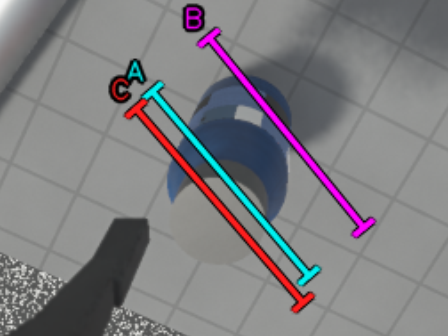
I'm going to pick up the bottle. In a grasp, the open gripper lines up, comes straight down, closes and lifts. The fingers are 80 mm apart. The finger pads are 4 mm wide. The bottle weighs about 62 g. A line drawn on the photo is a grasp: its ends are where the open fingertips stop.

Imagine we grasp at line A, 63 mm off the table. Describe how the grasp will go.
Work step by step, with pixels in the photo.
Open fingertips: [152, 91] and [308, 275]
Way in: clear.
The fingers overlap it by 21 mm from their tips.
Width at the pads: 33 mm
Once gripped, the pads press on it about 30° from head-on.
Weight: about 62 g
Center of mass: [233, 158], 3 mm horizontally from the middle of where it's gripped
The pads can hold that.
Answer: It's held firmly, and lifts cleanly.
